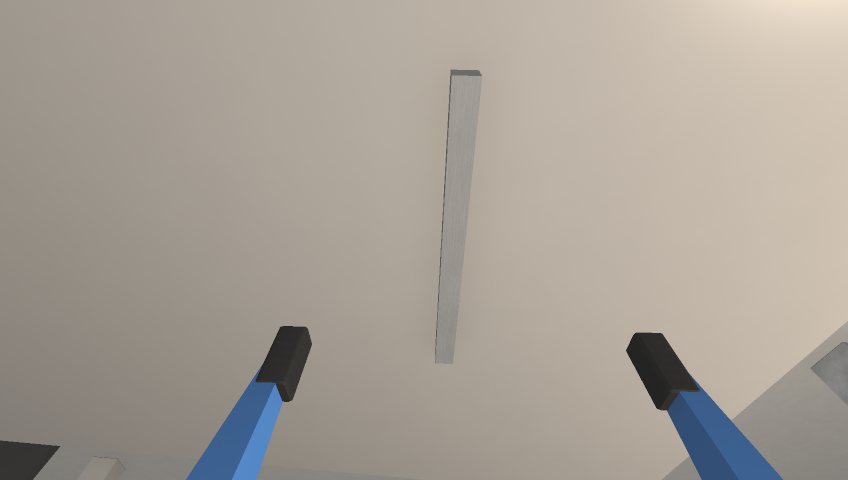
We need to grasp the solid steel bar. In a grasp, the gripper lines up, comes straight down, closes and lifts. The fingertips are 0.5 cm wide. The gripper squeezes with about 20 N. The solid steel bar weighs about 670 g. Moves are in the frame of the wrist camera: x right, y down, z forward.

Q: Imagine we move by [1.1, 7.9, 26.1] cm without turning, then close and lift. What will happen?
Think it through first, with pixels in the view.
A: Open fingertips: [404, 344] and [489, 346]
Their height above the table: 0.5 cm
Way in: clear.
The fingers overlap it by 1.3 cm from their tips.
Width at the pads: 1.7 cm
Once gripped, the pads press on it head-on.
Weight: about 670 g
Center of mass: [452, 250], 11.9 cm horizontally from the middle of where it's gripped
That's more twist than the pads can resist.
Answer: It swings in the fingers, since they grip too far from its center of mass.

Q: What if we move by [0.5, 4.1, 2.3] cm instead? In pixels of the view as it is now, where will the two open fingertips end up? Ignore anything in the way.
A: [347, 441] and [604, 447]

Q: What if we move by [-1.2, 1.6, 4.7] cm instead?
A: [316, 345] and [529, 349]

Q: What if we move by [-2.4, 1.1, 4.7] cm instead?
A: [287, 331] and [499, 335]

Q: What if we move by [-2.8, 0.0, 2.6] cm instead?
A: [253, 315] and [502, 319]

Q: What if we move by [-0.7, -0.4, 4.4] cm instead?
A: [329, 295] and [546, 299]

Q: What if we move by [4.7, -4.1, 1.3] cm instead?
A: [478, 190] and [761, 192]

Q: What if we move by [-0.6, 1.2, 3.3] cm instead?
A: [321, 343] and [558, 347]

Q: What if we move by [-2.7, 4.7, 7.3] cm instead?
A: [303, 394] and [483, 398]
